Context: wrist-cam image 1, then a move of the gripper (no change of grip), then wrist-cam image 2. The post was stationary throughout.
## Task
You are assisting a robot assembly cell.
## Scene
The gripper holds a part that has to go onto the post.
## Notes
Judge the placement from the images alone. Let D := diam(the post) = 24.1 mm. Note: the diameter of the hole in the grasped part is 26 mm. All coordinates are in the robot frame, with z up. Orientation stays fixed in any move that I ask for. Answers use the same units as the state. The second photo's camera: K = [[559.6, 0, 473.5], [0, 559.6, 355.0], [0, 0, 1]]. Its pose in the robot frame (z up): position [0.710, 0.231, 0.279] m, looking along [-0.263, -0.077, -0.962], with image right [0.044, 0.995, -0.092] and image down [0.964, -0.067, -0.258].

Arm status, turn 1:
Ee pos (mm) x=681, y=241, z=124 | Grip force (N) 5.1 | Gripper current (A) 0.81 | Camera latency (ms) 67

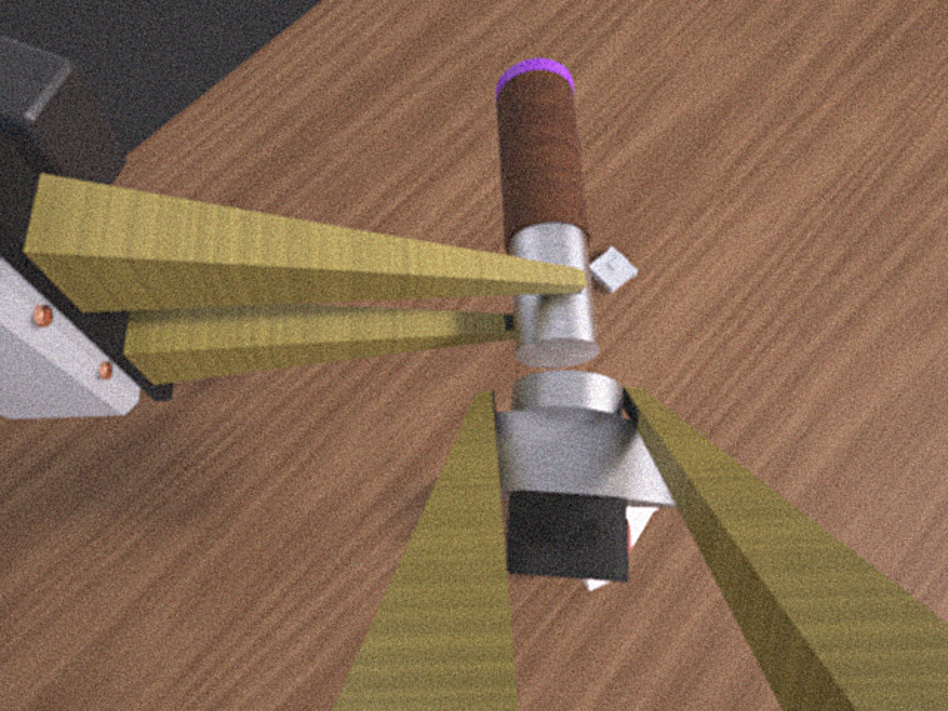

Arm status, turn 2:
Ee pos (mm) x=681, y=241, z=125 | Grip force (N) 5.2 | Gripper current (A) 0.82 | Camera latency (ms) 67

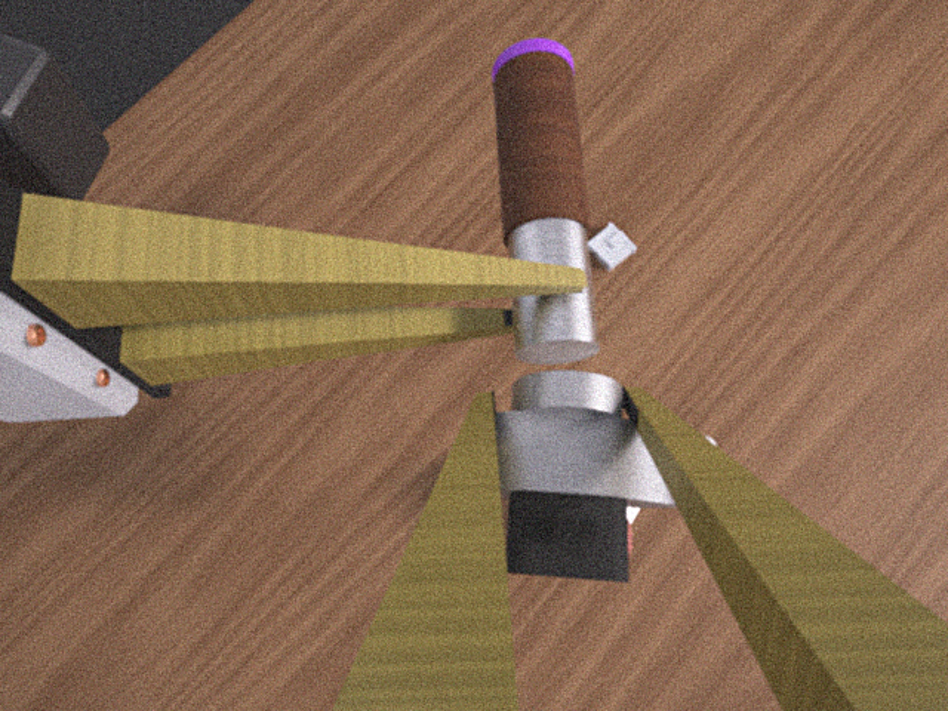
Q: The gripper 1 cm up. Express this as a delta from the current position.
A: x=0, y=0, z=10
